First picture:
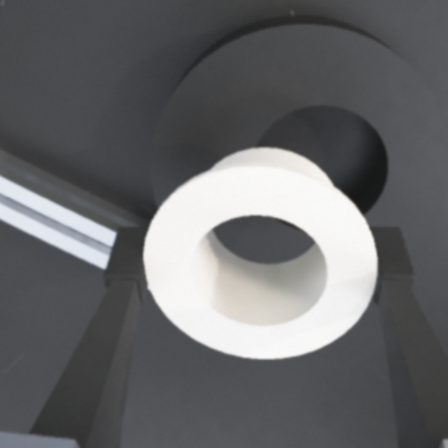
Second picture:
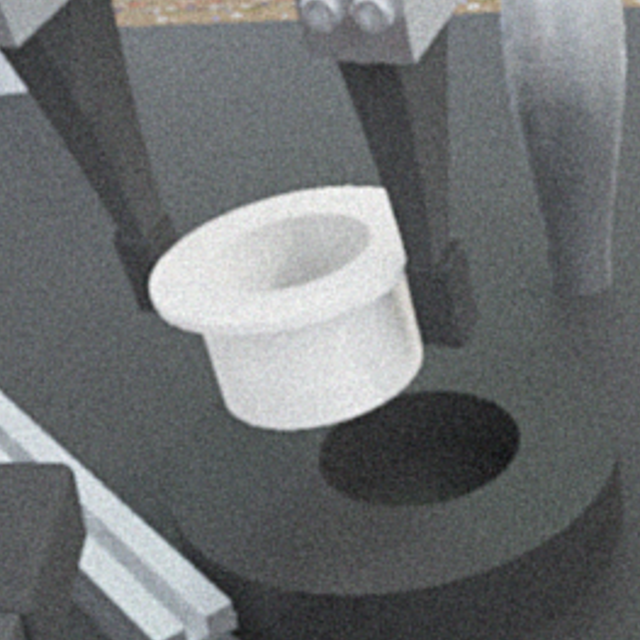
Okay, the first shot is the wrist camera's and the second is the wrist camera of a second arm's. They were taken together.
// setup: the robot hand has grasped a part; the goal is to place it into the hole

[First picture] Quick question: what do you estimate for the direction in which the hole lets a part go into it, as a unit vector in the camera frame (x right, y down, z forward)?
[0.00, -0.50, 0.87]
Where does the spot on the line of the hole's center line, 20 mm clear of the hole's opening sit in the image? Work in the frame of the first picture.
[328, 204]
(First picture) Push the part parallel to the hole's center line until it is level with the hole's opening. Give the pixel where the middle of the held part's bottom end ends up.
[265, 186]
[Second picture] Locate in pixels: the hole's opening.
[418, 445]
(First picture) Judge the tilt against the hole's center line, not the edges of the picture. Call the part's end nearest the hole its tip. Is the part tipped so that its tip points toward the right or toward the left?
Its tip points toward the right.
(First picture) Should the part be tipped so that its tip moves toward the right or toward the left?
Its tip should move toward the left.
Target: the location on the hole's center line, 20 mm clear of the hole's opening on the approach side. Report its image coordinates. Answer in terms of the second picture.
[405, 357]
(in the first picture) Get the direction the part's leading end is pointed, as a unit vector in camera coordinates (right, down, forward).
[0.08, -0.51, 0.85]
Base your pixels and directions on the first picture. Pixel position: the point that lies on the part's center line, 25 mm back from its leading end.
[259, 273]
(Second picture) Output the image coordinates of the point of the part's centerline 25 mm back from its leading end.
[290, 254]
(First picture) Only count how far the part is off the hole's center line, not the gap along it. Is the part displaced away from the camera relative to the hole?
Yes
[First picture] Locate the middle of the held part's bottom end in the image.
[266, 216]
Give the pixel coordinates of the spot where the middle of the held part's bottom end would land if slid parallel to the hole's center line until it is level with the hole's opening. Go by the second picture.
[337, 448]
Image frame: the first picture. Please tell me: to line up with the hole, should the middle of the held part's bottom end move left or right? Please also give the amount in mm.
Right, 16.1 mm
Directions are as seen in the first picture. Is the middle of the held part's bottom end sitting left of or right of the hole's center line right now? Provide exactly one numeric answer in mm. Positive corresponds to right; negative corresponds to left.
-16.1
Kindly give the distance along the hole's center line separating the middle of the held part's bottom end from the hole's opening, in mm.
17.8 mm
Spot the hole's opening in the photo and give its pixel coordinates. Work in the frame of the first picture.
[320, 171]
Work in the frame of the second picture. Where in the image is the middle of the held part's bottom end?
[322, 371]
